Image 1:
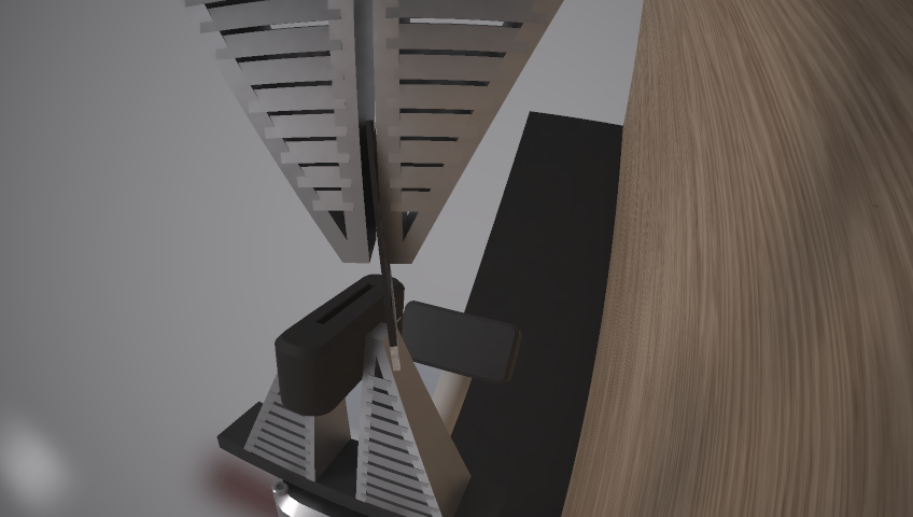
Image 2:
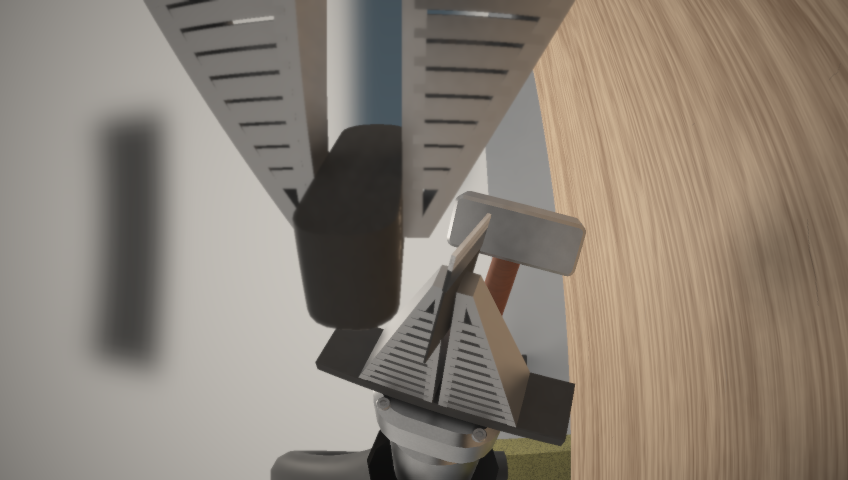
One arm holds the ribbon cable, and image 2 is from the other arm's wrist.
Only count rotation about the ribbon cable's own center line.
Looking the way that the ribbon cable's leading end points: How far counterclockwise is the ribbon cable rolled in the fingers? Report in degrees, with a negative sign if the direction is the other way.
7
